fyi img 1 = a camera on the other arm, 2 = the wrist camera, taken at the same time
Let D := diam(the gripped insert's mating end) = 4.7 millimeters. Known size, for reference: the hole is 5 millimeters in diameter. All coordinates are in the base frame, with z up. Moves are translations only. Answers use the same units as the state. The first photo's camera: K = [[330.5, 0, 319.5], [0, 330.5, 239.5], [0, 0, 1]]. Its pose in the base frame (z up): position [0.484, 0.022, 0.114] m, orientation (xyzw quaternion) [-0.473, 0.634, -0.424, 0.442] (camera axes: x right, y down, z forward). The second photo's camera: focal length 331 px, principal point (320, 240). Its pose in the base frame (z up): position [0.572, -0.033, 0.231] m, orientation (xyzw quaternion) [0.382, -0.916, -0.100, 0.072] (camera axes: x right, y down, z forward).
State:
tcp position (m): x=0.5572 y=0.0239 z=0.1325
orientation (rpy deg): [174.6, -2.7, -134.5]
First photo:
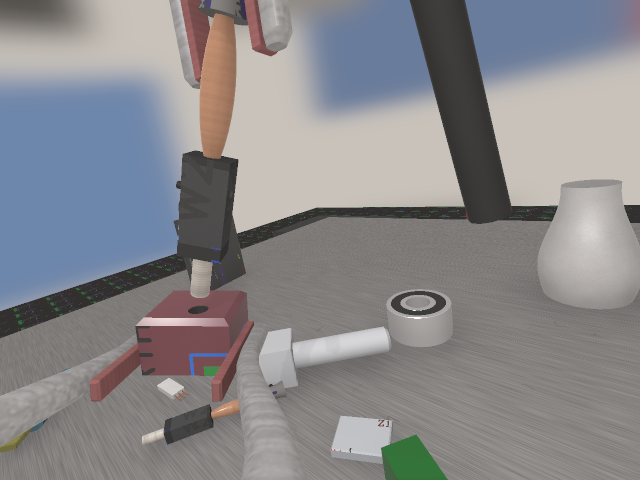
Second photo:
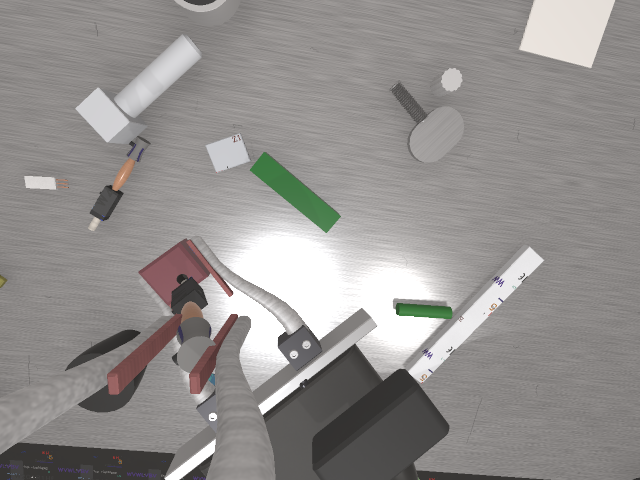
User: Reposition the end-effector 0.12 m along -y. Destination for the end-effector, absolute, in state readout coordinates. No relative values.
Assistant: x=0.5572 y=-0.0961 z=0.1325
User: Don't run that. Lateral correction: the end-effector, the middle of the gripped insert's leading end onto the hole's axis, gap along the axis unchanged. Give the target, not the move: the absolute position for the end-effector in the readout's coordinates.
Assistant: x=0.5600 y=0.0253 z=0.1328
